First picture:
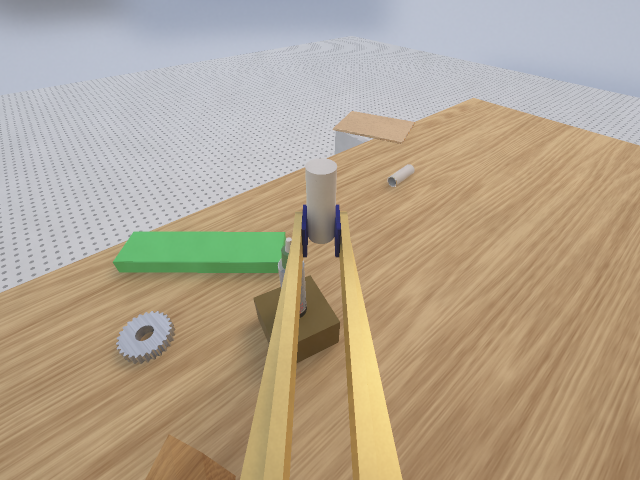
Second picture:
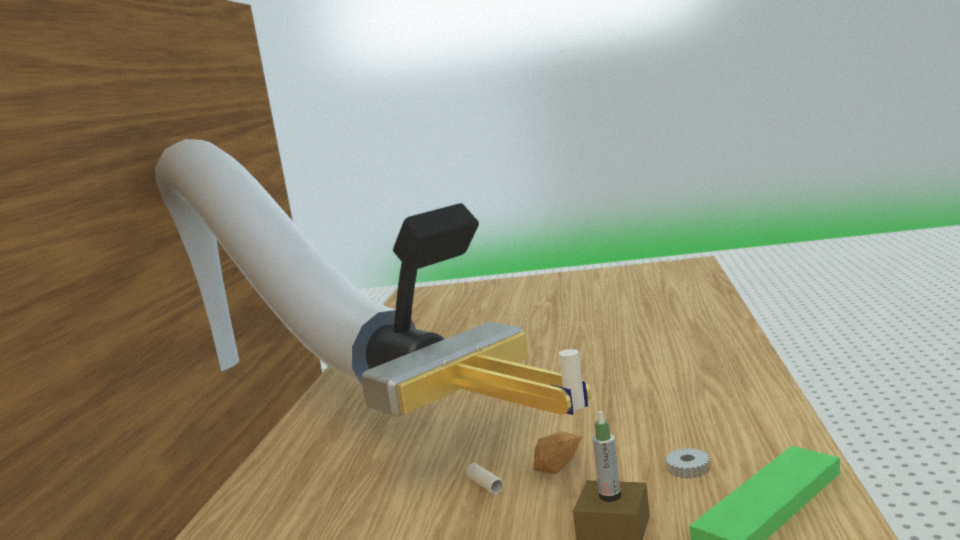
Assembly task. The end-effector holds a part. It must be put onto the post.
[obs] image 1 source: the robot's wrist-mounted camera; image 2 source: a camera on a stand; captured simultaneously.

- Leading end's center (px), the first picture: (321, 235)
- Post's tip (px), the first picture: (288, 239)
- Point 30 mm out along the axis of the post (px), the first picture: (284, 192)
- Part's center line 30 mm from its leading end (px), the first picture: (321, 183)
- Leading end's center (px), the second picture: (575, 406)
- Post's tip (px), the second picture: (600, 411)
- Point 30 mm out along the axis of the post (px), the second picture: (595, 370)
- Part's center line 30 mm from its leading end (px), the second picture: (570, 364)
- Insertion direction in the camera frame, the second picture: [0.14, 0.97, 0.22]
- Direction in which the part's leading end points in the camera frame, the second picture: [0.14, 0.97, 0.22]
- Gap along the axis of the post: 9.2 mm
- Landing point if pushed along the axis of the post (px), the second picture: (576, 419)
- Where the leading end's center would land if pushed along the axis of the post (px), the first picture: (321, 248)
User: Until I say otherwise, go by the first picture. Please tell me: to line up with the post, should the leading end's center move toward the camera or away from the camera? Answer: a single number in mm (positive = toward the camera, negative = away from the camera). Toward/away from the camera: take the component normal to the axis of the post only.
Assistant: -7.8
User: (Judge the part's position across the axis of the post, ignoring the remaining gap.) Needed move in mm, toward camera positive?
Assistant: -7.8 mm
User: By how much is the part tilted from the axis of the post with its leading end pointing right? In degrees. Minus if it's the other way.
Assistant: 0
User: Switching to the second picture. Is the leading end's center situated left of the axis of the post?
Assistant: Yes
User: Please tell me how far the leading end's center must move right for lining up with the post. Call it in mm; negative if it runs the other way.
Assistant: +16.3
